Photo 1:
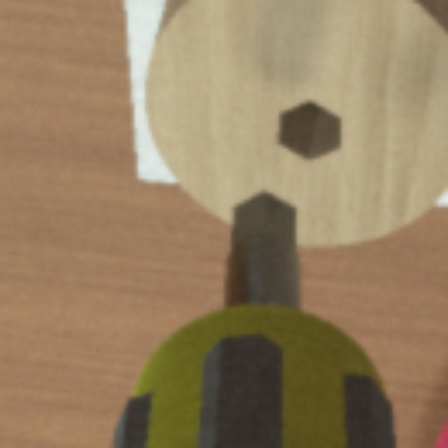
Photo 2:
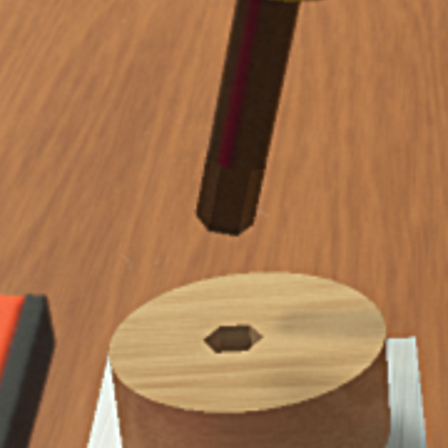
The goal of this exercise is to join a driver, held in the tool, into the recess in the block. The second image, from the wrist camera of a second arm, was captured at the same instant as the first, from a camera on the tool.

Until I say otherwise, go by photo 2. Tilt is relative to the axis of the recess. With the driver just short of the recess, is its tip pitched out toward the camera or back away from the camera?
Back away from the camera
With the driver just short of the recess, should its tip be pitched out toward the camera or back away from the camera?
Out toward the camera
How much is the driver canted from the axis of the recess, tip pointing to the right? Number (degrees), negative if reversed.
-14
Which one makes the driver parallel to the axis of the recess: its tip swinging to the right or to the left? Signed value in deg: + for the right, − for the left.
14
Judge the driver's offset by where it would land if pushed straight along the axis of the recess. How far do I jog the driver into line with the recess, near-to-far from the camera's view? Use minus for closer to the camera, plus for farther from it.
-2.9 mm
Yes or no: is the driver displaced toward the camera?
No
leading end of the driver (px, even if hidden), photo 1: [264, 222]
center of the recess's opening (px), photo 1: [309, 131]
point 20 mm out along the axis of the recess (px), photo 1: [287, 257]
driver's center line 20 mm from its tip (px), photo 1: [262, 317]
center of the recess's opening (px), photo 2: [233, 338]
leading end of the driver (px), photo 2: [223, 222]
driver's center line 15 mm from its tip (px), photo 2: [244, 120]
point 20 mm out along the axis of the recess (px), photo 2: [218, 197]
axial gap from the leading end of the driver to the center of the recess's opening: 15.1 mm
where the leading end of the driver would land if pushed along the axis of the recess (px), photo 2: [234, 327]
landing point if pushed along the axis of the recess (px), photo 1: [282, 128]
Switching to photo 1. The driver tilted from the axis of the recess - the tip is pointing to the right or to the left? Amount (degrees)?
4° left
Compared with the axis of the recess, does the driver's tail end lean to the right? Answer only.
yes
